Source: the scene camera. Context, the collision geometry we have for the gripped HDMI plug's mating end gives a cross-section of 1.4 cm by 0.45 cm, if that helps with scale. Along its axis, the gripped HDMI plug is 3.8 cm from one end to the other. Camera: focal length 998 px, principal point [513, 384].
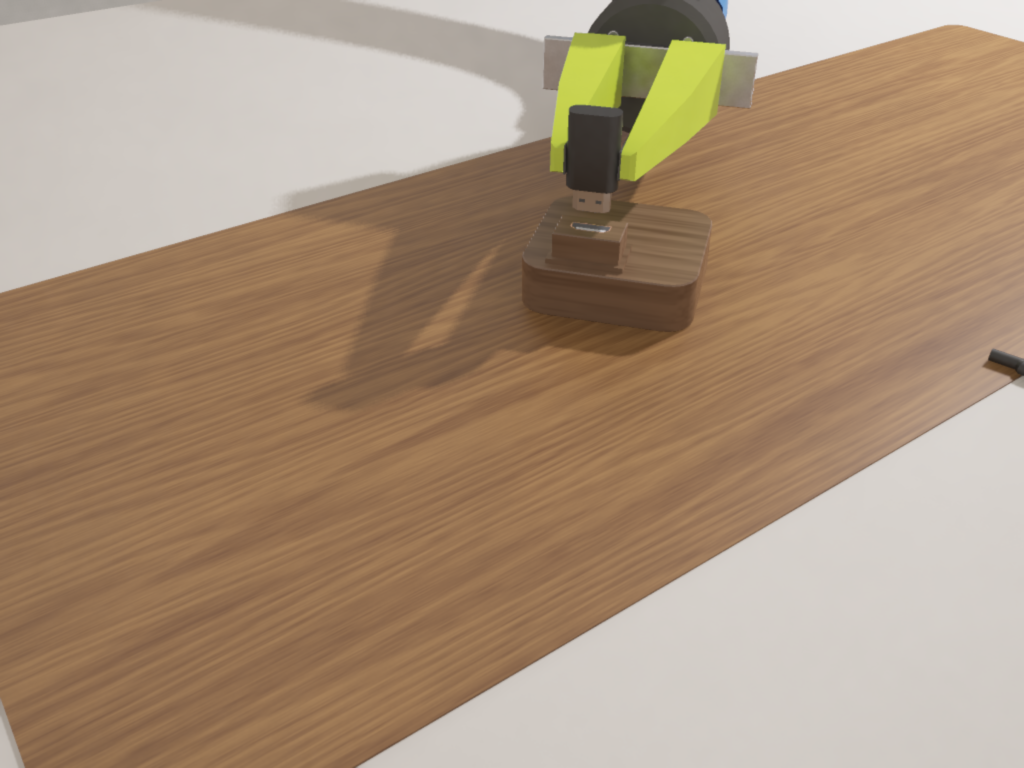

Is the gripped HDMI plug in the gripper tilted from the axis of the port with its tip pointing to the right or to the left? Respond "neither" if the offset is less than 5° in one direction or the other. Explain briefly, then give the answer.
Tip at [590, 209]
30 mm back along its center line: [594, 132]
If it were straight, that would be at [594, 132]
The difference has a component of 0.0 px to the left
At about 2.81 px/mm, that's 0.0 / 2.81 = 0.0 mm
Its top leans asin(0.0 / 30) = 0° that way
Answer: neither
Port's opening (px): [590, 227]
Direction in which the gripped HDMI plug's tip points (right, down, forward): [0.00, 0.81, 0.59]
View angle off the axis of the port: 63°
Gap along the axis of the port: 7.6 mm
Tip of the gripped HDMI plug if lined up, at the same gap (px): [591, 209]
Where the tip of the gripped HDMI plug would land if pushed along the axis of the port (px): [590, 227]
